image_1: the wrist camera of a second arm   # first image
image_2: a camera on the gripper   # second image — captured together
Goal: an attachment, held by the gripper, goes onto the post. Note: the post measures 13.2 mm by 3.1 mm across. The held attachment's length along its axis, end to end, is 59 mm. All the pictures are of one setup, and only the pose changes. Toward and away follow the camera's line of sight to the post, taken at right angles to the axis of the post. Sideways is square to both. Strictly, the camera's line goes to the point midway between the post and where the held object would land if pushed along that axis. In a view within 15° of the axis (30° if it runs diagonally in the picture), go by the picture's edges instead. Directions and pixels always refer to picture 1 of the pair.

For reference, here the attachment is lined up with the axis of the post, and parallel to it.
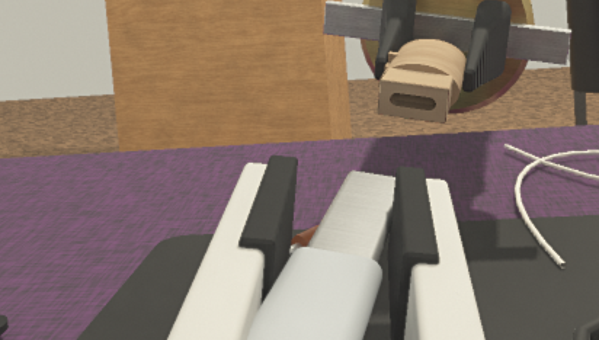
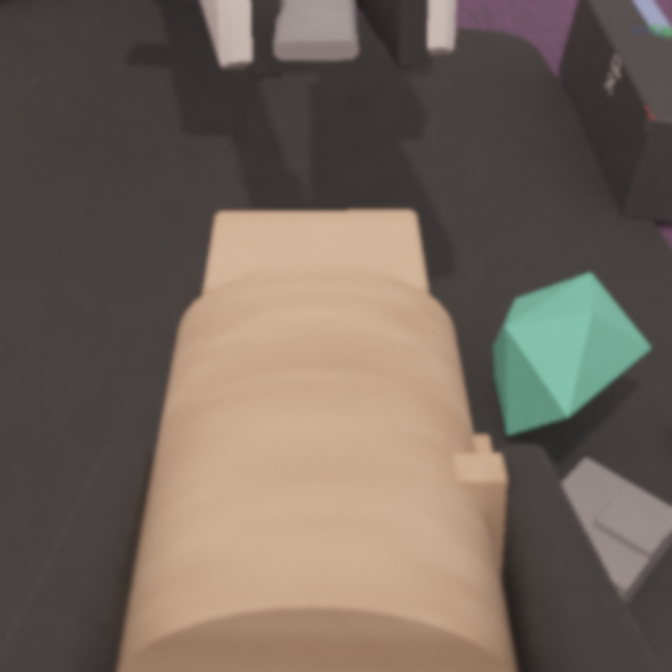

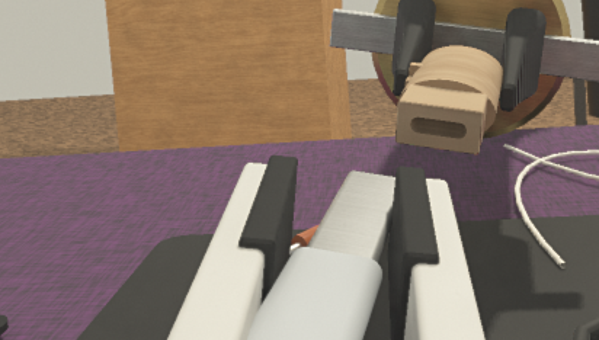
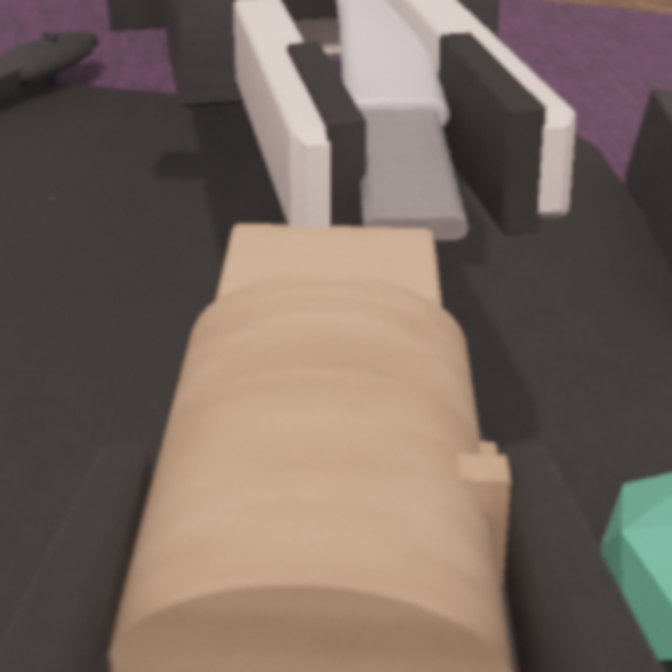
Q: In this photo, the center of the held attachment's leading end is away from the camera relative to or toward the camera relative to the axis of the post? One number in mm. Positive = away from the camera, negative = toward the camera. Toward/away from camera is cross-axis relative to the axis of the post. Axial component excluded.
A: -8.9
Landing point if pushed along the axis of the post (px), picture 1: (428, 161)
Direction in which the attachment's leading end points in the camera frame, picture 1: [-0.22, 0.18, -0.96]

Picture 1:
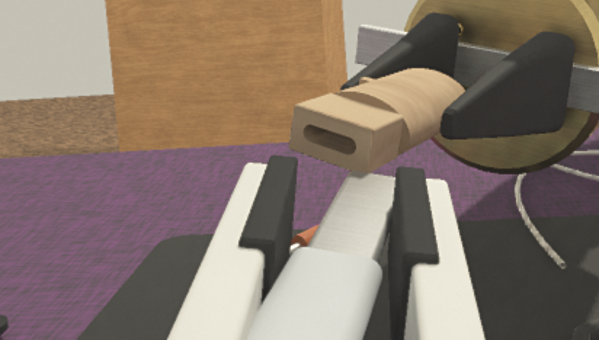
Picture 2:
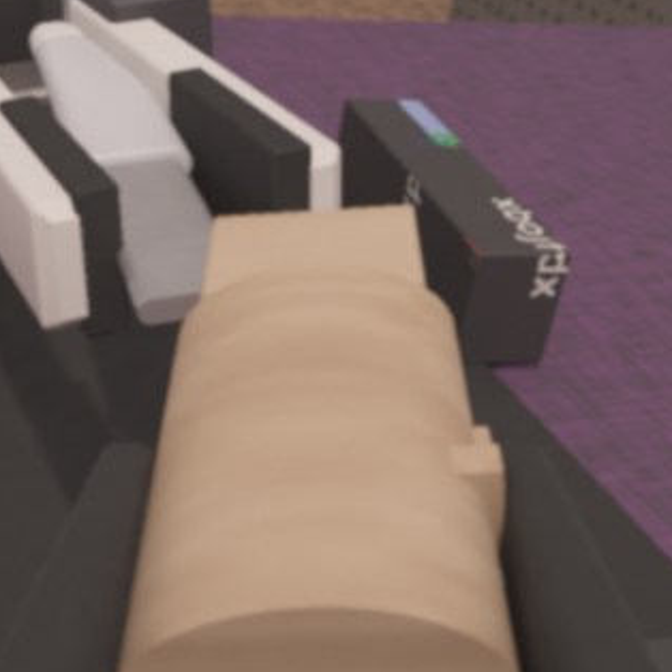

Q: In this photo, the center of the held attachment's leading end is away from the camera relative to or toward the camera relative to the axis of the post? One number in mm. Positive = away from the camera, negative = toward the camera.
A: -0.7
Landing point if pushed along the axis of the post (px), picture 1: (324, 146)
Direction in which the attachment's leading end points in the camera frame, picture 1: [-0.46, 0.08, -0.89]

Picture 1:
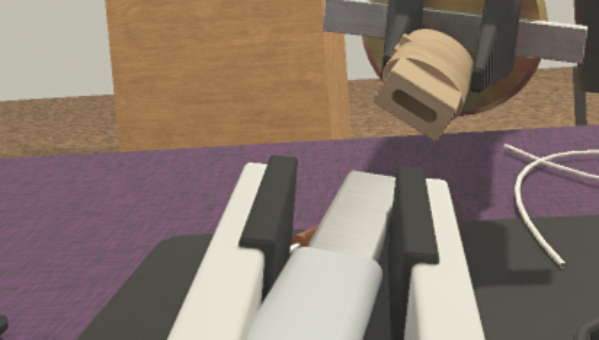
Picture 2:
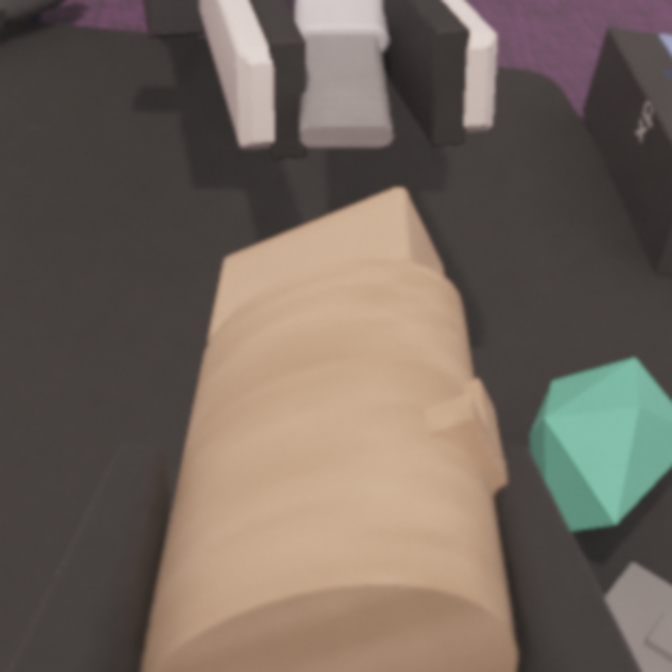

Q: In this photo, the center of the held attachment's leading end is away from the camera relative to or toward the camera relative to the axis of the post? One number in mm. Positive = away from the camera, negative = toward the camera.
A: -5.3
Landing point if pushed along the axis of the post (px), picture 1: (389, 162)
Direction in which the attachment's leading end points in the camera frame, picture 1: [-0.21, 0.19, -0.96]

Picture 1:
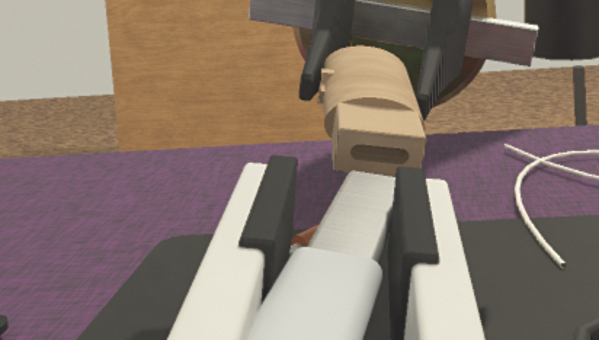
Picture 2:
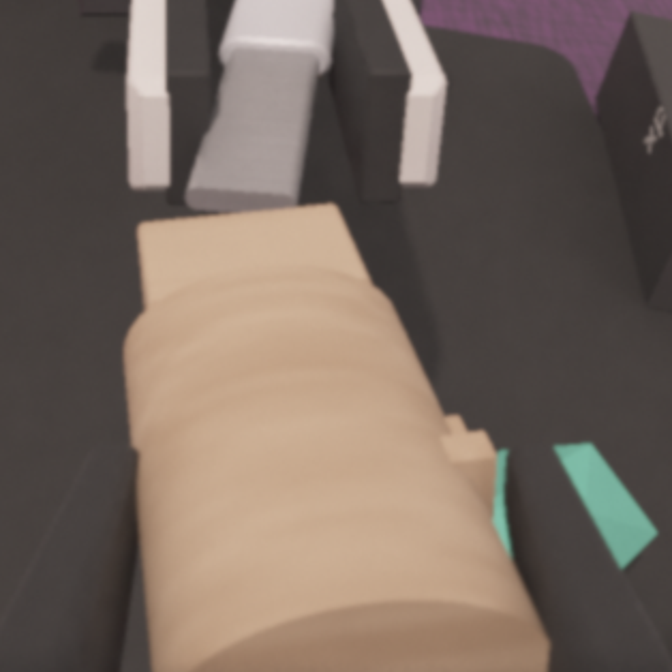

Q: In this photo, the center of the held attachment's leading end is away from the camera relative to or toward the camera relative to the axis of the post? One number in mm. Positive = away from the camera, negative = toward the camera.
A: -0.6
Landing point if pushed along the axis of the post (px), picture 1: (369, 174)
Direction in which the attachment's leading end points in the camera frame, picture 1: [0.07, 0.28, -0.96]

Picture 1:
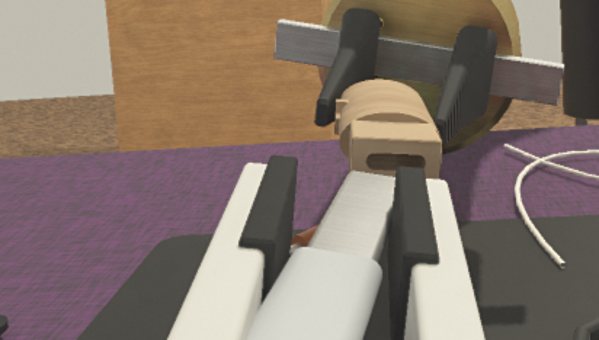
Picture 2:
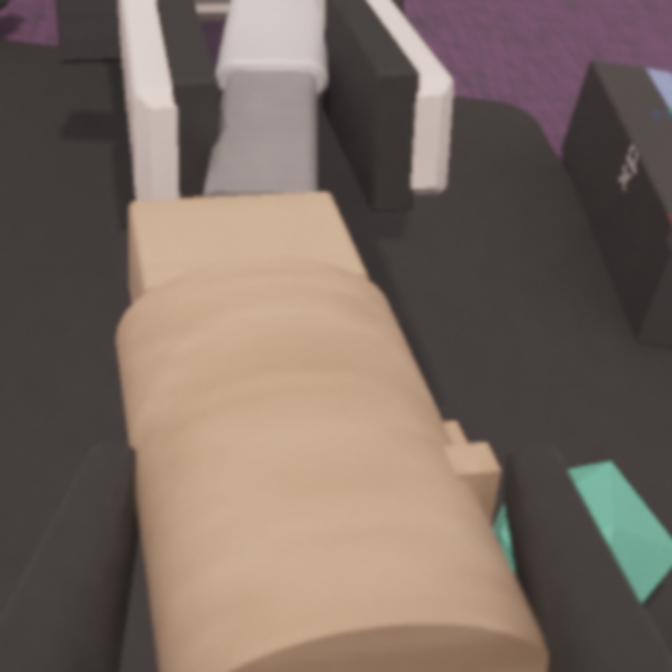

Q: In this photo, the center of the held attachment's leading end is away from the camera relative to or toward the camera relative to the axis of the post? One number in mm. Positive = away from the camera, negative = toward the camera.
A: -1.6
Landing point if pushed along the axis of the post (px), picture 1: (388, 179)
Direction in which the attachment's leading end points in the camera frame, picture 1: [0.04, 0.12, -0.99]
